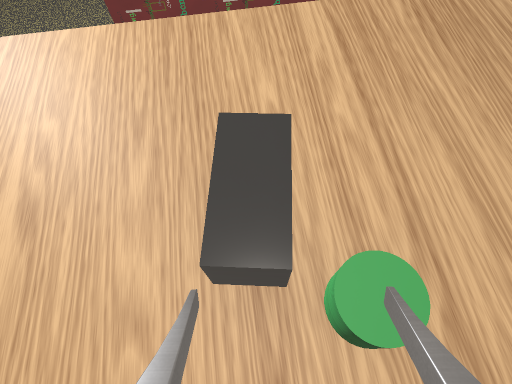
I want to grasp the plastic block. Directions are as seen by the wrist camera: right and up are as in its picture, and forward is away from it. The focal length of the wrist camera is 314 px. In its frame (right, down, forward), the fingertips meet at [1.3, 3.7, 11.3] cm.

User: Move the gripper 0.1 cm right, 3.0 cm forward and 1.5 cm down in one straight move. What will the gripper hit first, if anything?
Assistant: The cylinder

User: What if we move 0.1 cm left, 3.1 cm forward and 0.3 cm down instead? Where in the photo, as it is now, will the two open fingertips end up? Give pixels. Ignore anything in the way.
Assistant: [208, 280] and [354, 277]

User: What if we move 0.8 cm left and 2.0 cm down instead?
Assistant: [177, 352] and [363, 349]

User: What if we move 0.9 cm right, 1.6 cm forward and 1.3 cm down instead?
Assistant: [226, 316] and [390, 314]

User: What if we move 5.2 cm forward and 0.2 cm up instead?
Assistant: [216, 259] and [344, 257]

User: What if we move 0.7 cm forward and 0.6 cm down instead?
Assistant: [201, 306] and [377, 304]

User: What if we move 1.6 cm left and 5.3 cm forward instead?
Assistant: [187, 263] and [313, 261]
